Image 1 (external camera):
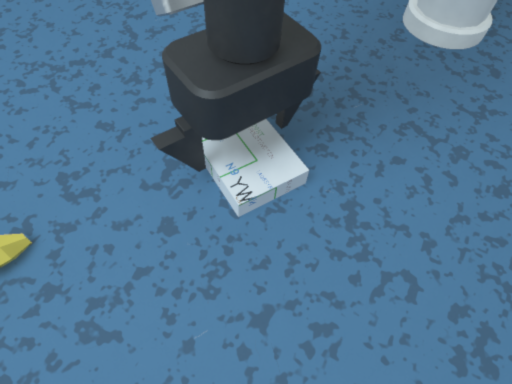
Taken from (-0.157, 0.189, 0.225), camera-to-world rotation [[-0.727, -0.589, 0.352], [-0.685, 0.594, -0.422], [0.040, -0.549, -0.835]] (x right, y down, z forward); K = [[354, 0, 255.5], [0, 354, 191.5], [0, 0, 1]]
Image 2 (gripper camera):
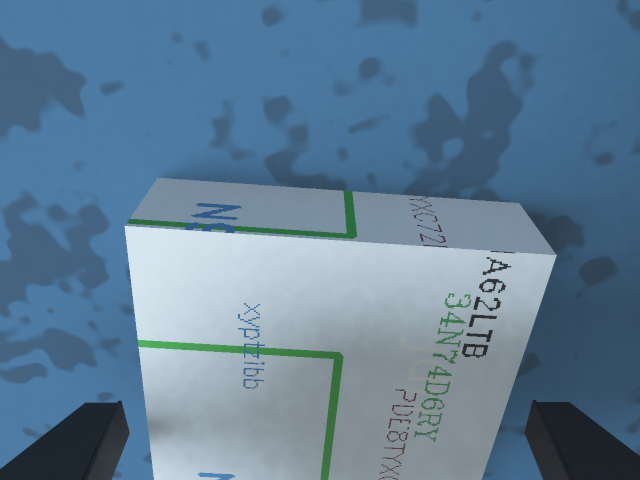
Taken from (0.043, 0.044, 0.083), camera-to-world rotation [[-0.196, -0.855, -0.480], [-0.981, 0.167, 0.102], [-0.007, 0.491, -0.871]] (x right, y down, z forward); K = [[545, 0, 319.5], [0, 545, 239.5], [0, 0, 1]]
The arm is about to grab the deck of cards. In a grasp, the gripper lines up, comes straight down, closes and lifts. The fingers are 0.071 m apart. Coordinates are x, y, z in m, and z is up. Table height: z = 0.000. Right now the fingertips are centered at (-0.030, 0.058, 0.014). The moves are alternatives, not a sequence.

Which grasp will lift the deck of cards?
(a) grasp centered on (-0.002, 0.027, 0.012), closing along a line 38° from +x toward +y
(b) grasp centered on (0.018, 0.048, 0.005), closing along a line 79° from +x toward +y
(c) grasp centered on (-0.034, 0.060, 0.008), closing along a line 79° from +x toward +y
(c)
